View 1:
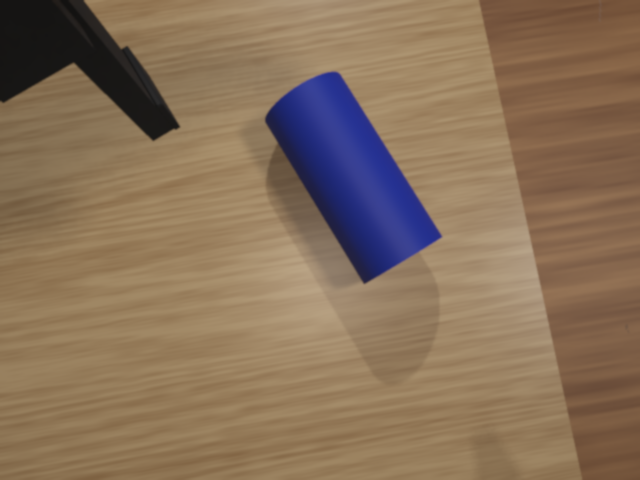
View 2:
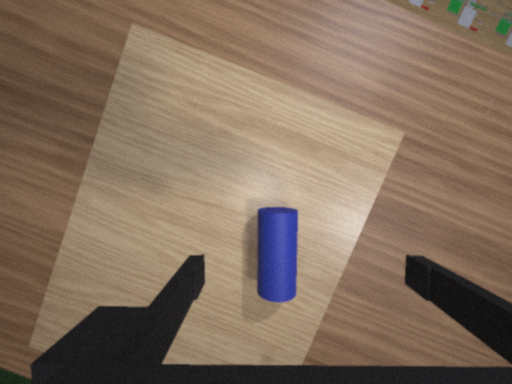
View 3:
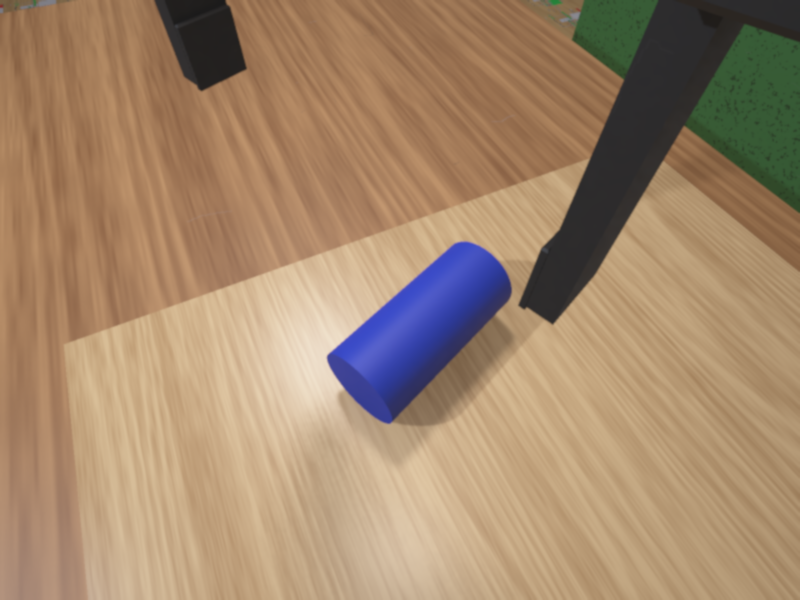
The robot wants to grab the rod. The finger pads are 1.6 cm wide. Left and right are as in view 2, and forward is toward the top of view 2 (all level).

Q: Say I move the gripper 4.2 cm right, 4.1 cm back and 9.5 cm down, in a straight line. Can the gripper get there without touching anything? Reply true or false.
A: false

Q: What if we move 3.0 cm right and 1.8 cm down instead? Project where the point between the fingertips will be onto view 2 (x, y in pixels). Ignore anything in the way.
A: (348, 257)

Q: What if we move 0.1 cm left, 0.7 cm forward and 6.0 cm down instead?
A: (288, 229)

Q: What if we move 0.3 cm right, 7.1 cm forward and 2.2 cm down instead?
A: (305, 139)

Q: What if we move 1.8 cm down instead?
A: (299, 256)
